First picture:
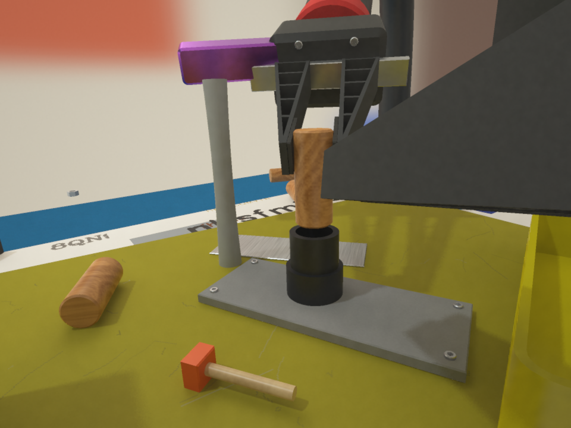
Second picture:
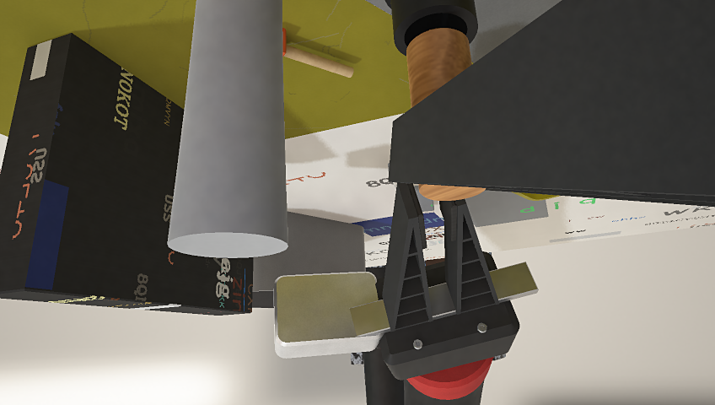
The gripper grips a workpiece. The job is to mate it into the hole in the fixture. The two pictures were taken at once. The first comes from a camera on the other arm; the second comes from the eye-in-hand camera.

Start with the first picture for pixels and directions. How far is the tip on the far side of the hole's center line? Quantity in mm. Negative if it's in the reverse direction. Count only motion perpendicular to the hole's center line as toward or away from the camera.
0.1
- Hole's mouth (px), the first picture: (314, 230)
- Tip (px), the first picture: (314, 223)
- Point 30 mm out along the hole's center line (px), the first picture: (313, 163)
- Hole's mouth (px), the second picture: (435, 35)
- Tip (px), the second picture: (436, 46)
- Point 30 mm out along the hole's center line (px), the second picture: (447, 137)
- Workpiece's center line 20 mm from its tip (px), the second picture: (444, 114)
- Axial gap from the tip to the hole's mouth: 3.7 mm
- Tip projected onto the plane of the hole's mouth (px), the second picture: (435, 35)
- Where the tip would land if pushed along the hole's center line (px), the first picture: (314, 230)
